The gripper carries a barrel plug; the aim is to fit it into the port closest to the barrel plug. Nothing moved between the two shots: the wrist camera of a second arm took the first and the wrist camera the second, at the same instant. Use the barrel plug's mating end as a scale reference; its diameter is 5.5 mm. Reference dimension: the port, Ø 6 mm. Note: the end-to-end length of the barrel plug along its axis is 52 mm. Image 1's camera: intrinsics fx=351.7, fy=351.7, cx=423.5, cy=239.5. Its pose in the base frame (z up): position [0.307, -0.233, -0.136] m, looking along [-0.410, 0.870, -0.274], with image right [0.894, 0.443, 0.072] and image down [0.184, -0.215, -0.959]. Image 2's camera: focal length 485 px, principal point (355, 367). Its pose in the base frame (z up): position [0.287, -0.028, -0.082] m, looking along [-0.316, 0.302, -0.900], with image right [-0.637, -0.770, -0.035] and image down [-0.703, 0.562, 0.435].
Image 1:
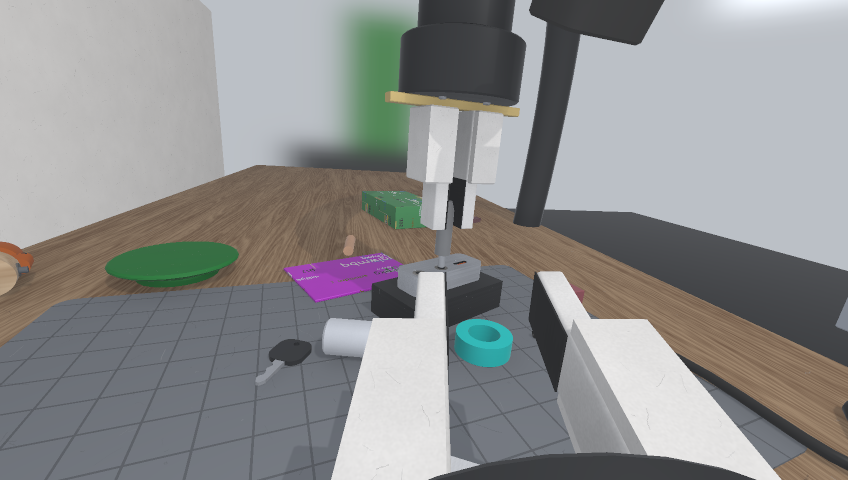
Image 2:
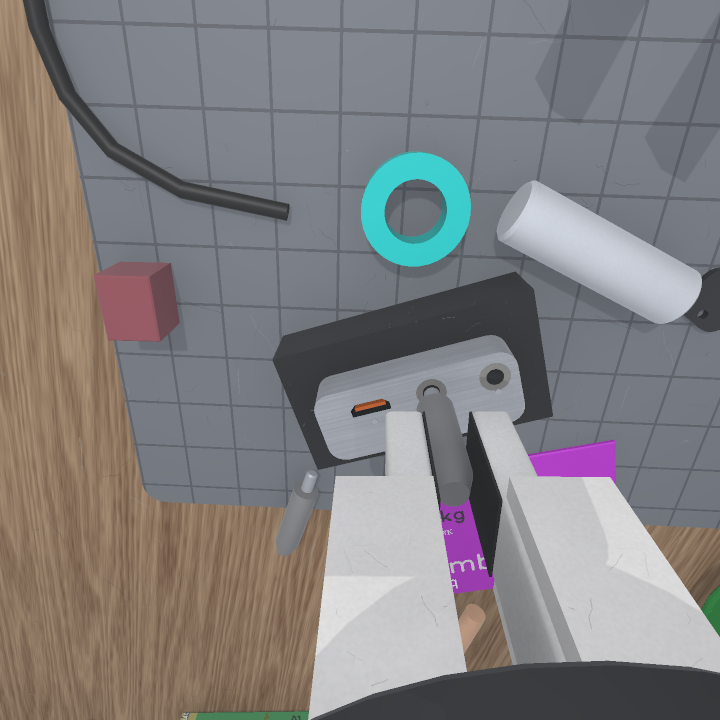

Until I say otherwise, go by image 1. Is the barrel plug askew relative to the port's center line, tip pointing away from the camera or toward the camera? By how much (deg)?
0 degrees

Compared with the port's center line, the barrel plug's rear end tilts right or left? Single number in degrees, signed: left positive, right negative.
0

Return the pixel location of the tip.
(441, 267)

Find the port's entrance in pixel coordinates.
(441, 267)

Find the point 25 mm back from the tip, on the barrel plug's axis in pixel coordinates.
(443, 236)

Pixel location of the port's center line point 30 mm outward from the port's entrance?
(444, 230)

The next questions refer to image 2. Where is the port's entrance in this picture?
(431, 392)

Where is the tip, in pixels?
(431, 393)

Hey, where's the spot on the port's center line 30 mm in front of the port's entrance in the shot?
(442, 442)

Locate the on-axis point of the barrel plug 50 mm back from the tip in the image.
(452, 488)

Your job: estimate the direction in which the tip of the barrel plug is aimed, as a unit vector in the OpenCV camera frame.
[0.03, -0.43, 0.90]

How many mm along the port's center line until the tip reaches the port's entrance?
0 mm

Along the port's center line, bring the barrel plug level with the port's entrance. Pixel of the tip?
(431, 392)

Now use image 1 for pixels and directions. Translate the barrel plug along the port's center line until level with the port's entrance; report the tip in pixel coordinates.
(441, 267)
